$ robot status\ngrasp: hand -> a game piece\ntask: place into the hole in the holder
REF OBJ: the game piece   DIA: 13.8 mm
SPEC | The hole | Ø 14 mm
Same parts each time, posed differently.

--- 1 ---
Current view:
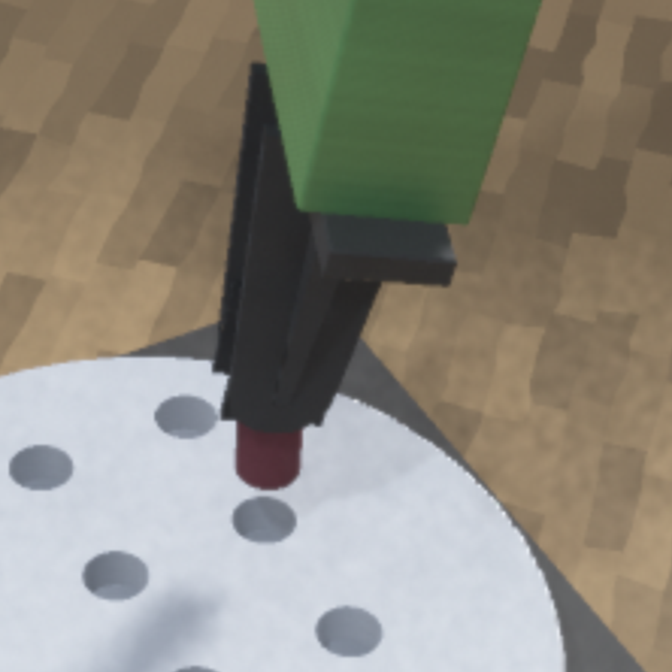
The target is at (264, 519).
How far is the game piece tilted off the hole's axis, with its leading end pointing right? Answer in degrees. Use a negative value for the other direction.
0

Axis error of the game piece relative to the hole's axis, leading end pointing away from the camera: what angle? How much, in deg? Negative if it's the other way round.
0

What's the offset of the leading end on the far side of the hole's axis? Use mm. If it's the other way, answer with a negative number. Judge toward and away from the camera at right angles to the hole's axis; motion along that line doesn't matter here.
0.0

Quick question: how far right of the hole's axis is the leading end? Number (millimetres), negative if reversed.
0.0

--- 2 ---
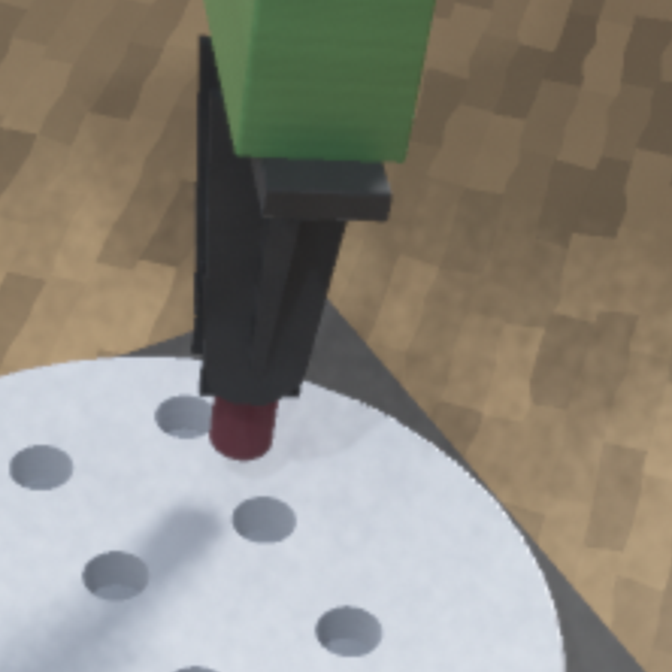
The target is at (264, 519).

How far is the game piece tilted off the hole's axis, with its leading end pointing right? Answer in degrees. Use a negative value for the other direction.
-3

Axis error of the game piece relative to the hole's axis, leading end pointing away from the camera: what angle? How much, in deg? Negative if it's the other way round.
1

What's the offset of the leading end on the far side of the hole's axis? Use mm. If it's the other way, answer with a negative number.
14.1

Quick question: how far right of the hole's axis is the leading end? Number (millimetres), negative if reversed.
-6.0

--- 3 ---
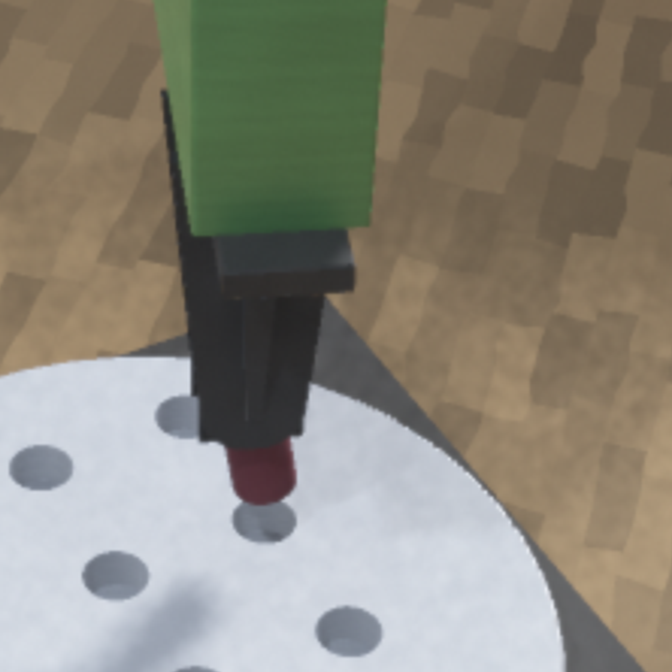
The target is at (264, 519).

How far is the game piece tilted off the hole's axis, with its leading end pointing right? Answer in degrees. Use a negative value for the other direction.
10

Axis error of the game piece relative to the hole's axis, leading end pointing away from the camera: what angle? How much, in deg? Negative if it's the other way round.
1

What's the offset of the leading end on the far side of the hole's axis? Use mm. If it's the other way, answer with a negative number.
-2.0

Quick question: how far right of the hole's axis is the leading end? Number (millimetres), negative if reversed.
-0.3
